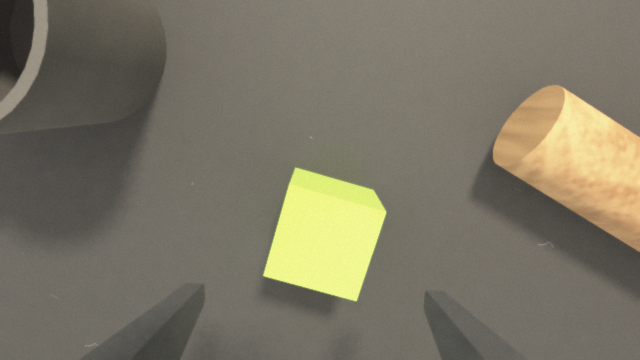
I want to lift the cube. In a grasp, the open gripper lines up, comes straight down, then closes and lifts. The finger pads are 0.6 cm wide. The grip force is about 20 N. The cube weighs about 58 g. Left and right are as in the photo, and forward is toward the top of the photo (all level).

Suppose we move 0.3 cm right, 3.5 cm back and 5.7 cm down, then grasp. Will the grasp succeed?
No.

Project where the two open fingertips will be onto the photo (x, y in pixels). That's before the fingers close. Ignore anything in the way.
(250, 306) and (396, 310)

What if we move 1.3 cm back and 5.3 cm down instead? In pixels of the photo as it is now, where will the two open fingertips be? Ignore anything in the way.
(240, 263) and (392, 267)

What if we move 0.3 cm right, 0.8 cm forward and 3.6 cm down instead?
(237, 228) and (409, 234)

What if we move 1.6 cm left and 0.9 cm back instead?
(154, 319) and (371, 326)

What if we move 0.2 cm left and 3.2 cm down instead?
(223, 253) and (398, 258)
